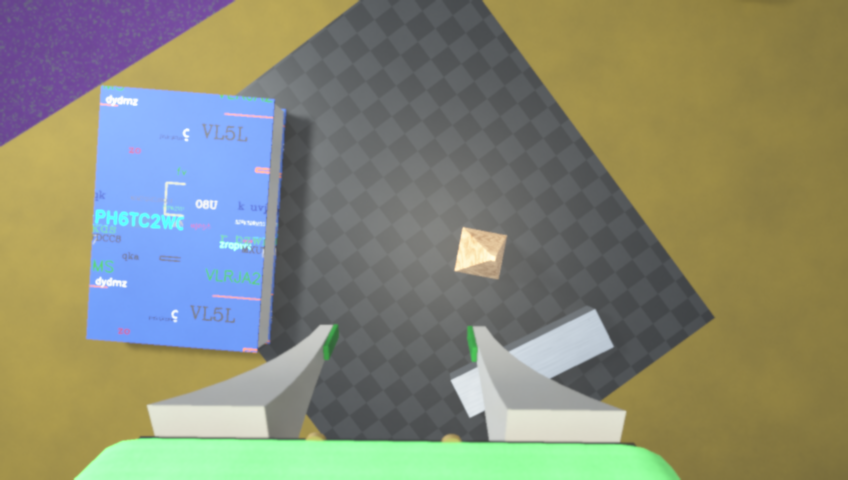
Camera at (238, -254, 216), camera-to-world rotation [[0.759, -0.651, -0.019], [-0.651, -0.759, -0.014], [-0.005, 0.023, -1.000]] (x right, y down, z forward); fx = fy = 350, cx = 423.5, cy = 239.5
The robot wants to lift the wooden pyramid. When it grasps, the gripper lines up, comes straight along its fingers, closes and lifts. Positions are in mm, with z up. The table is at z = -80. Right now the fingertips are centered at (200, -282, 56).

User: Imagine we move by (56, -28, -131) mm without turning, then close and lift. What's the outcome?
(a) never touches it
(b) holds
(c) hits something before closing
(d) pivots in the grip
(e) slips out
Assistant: b
